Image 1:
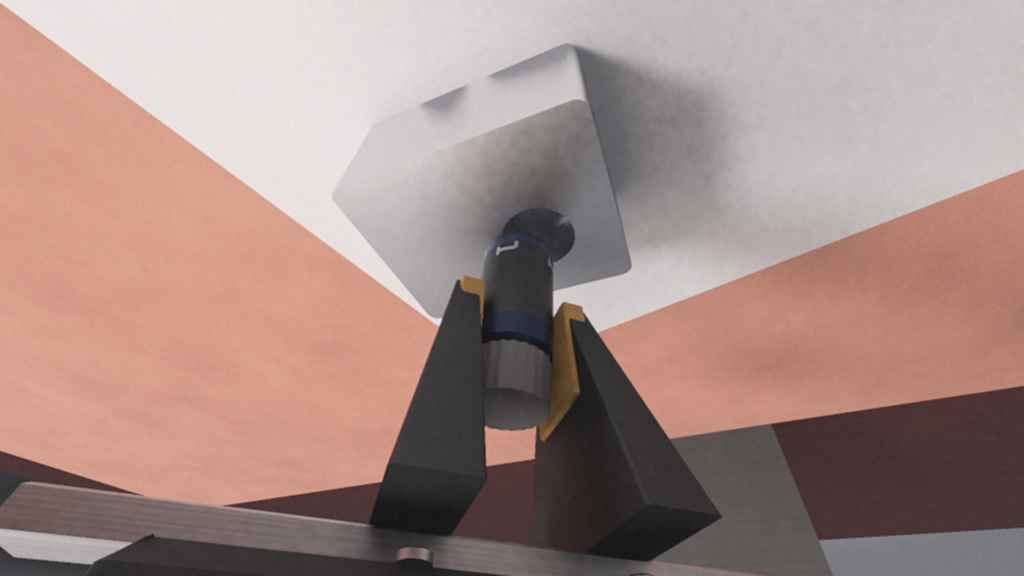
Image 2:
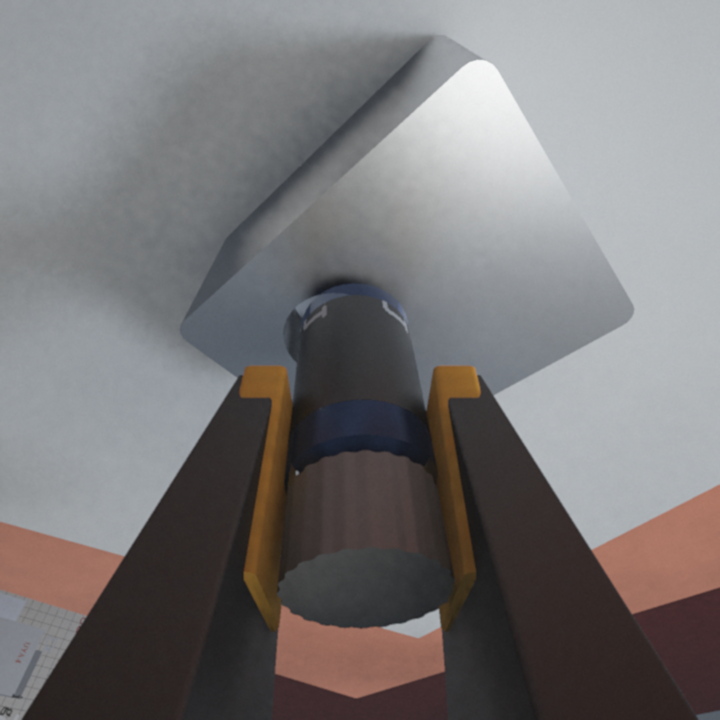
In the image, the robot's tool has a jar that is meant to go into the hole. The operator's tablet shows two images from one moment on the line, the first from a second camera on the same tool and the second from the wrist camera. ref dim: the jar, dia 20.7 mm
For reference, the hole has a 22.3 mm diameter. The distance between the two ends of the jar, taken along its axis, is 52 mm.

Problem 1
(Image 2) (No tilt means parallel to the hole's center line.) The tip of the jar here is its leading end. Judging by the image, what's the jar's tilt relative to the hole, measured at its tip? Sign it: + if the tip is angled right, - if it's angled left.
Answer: -2.0°
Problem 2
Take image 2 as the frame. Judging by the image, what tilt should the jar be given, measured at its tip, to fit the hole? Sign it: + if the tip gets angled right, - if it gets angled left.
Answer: 2.0°
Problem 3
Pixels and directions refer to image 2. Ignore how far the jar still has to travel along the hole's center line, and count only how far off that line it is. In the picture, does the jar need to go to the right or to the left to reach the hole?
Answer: It needs to go to the left.
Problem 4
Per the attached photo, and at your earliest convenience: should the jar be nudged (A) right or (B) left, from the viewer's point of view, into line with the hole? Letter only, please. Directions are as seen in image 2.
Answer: B
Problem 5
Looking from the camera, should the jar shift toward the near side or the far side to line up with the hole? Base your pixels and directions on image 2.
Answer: Far side
